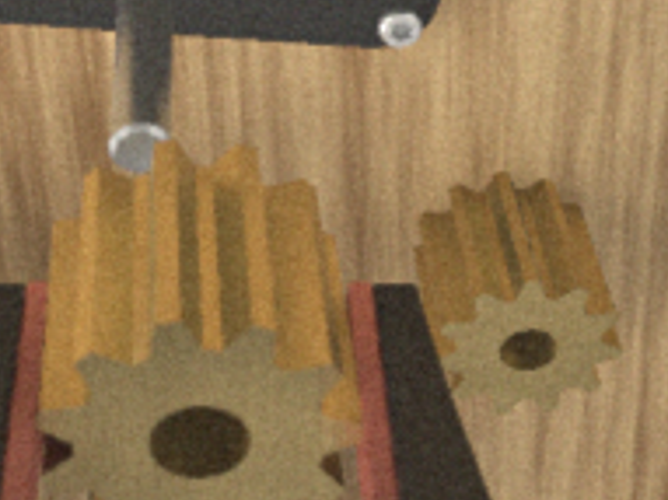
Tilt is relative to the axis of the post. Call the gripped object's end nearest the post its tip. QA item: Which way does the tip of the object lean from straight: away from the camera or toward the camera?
The tip leans 2° away from the camera.

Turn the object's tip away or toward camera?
toward

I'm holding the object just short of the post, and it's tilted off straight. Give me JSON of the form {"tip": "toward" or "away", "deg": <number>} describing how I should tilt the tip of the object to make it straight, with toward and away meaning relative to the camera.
{"tip": "toward", "deg": 2}

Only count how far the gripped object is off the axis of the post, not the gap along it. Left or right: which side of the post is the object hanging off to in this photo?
right

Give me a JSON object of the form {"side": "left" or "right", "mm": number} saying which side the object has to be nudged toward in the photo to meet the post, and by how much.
{"side": "left", "mm": 5.4}

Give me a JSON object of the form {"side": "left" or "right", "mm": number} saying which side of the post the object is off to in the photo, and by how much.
{"side": "right", "mm": 5.4}

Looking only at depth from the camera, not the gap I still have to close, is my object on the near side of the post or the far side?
It's on the far side.
